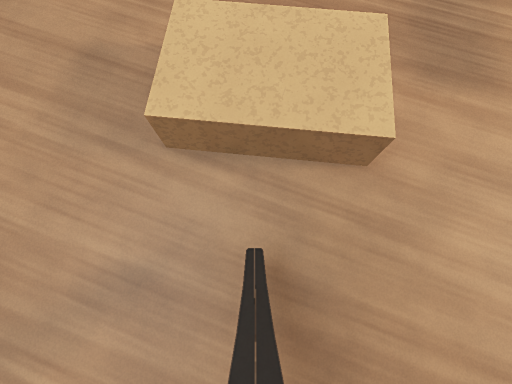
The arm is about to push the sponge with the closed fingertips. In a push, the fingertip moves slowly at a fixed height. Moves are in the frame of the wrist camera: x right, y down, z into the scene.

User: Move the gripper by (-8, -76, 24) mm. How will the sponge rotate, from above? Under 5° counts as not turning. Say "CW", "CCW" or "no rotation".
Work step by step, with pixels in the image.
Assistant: The push goes from (254, 252) to (238, 80).
In the image, it goes mostly up.
The center of mass is at (272, 83). Projected to the push's height, it's at (273, 72).
The push's line passes left of the center of mass.
Pushing up, left of the center of mass, turns it clockwise.
Answer: CW

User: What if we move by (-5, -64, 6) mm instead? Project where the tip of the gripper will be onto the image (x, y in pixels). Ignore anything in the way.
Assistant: (241, 90)

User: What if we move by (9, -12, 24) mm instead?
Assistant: (273, 215)
